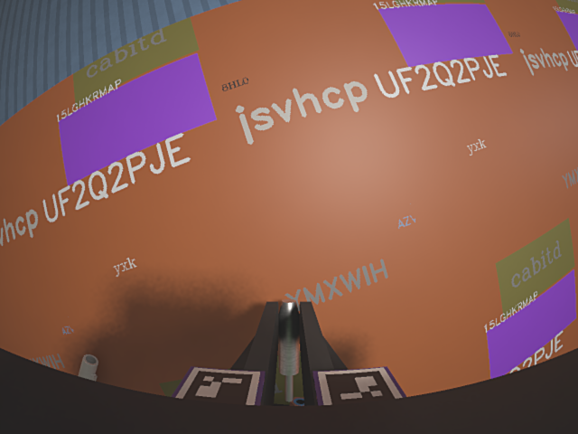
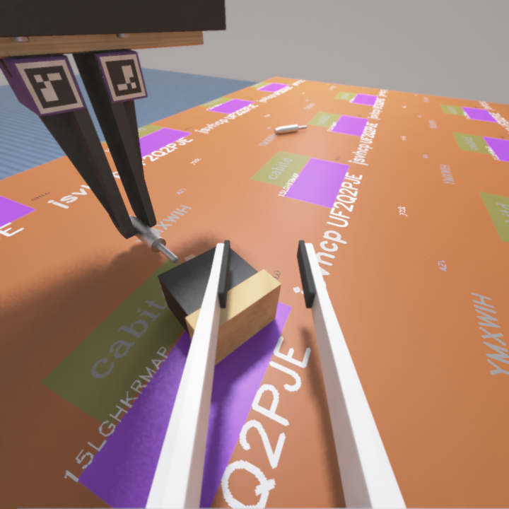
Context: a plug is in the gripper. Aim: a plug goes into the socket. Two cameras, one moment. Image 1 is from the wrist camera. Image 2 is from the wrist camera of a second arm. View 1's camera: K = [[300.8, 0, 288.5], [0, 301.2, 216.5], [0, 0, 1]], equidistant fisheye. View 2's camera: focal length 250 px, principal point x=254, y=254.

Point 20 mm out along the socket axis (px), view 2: x=172, y=244
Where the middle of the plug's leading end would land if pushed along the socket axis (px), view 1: x=288, y=404
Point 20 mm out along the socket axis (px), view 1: x=305, y=369
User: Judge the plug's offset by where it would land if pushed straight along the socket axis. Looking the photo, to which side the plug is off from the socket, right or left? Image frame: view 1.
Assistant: Left
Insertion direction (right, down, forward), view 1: [-0.10, 0.99, -0.01]
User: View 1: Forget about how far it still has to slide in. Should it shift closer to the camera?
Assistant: No
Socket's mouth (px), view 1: x=300, y=401
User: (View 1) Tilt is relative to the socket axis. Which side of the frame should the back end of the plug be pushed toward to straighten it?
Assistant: Right
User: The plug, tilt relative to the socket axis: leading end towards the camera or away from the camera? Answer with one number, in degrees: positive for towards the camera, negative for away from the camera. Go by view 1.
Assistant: -1
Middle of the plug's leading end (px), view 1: x=289, y=400
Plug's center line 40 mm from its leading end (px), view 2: x=139, y=229
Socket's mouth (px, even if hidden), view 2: x=189, y=261
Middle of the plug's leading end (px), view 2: x=176, y=260
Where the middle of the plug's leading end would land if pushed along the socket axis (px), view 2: x=178, y=263
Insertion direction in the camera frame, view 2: [0.66, 0.53, -0.53]
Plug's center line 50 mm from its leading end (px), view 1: x=289, y=309
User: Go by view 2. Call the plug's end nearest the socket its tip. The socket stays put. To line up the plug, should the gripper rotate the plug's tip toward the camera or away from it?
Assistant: Rotate the tip 2° toward the camera.
